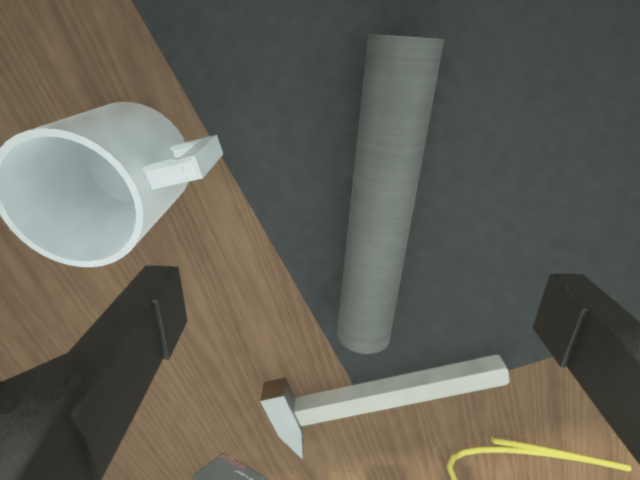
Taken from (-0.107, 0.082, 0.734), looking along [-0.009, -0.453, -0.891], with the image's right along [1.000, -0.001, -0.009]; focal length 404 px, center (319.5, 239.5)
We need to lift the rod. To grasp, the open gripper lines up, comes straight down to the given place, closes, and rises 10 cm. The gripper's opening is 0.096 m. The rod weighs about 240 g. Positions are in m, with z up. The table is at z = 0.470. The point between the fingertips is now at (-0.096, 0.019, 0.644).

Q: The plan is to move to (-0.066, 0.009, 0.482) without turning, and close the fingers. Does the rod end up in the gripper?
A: Yes.

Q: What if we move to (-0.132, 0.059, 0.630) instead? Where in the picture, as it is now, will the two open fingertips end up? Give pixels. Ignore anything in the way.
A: (36, 130) and (412, 137)

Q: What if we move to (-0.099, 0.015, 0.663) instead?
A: (148, 357) and (564, 365)

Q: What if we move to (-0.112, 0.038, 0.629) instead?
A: (134, 207) and (475, 214)

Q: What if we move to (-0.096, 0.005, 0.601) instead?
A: (224, 260) and (477, 265)

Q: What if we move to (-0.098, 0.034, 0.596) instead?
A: (212, 182) and (480, 188)

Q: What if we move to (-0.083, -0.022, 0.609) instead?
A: (260, 329) and (506, 334)
